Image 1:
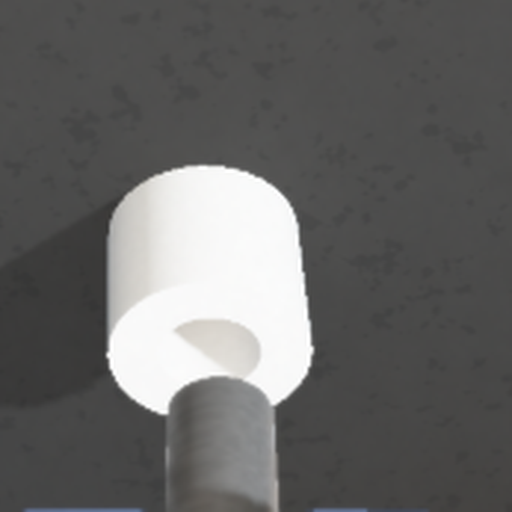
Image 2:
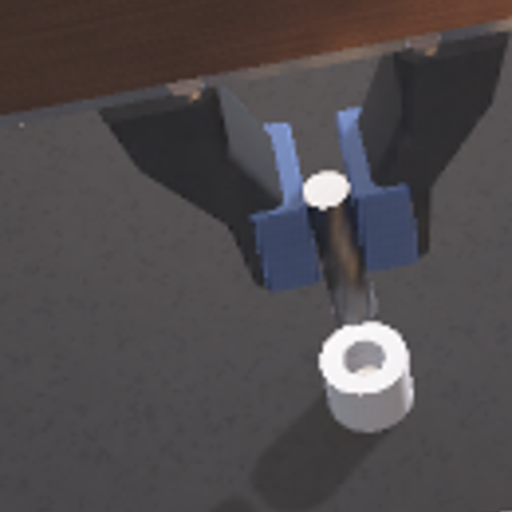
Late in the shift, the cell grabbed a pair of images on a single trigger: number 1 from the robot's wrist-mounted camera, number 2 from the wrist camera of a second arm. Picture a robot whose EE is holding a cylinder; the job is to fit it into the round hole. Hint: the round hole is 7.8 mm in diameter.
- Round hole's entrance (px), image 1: (209, 353)
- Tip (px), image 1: (220, 413)
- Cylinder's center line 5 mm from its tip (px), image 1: (221, 471)
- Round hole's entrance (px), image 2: (363, 357)
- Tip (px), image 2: (355, 309)
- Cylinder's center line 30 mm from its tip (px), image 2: (326, 193)
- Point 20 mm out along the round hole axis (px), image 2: (351, 288)
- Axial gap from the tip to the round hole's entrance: 8.9 mm
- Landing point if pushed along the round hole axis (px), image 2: (360, 339)
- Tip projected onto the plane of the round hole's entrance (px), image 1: (214, 316)
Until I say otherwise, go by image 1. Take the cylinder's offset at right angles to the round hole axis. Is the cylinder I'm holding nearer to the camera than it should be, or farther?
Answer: It's nearer than it should be.
